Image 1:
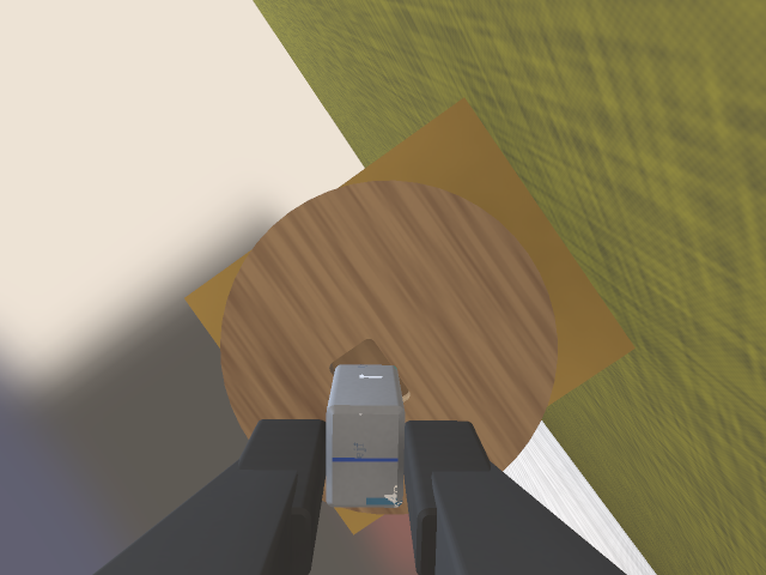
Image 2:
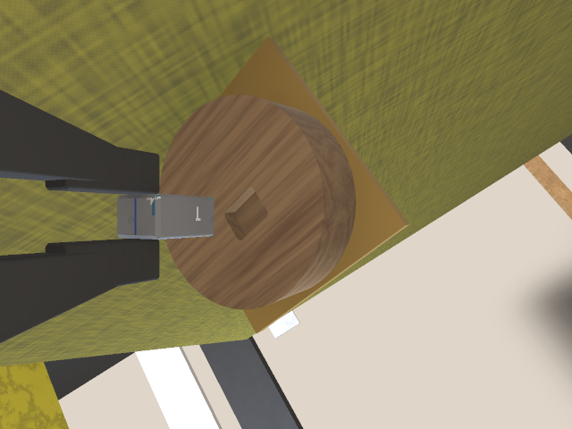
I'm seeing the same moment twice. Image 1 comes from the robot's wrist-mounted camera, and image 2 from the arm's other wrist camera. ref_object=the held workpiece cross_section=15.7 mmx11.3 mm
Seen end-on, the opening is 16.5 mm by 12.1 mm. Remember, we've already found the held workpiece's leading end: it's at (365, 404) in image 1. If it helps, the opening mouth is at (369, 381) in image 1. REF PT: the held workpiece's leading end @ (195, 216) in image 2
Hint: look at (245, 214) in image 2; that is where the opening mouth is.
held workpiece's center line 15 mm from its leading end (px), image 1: (365, 438)
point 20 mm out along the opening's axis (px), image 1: (363, 406)
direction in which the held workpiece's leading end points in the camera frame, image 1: [-0.02, -0.15, 0.99]
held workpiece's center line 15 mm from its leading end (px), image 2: (157, 216)
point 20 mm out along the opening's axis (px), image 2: (203, 217)
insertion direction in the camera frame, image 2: [0.56, -0.06, 0.83]
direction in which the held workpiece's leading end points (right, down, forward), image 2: [0.49, 0.00, 0.87]
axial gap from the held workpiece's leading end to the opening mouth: 22.5 mm
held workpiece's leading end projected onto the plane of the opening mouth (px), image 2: (243, 212)
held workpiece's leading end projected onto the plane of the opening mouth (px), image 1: (372, 377)

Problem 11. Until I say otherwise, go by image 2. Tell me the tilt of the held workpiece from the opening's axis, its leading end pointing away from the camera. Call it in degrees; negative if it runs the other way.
5

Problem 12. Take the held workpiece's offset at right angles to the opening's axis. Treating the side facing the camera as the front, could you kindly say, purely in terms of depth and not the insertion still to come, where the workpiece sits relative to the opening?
Behind it

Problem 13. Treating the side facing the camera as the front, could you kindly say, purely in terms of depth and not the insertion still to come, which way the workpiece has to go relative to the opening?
Toward the front

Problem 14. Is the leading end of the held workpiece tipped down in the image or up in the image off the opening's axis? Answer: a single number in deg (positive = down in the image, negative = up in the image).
3

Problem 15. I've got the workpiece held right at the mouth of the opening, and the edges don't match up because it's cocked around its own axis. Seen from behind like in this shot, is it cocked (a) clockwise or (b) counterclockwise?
a

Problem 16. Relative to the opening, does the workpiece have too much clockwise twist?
Yes.

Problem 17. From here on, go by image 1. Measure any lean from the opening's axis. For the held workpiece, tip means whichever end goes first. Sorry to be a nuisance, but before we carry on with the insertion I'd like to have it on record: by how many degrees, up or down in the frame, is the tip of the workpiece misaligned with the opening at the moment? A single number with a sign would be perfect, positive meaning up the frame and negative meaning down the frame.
+4°

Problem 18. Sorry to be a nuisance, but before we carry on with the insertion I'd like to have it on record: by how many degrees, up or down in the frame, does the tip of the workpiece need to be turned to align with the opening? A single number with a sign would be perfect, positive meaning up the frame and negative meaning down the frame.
-4°
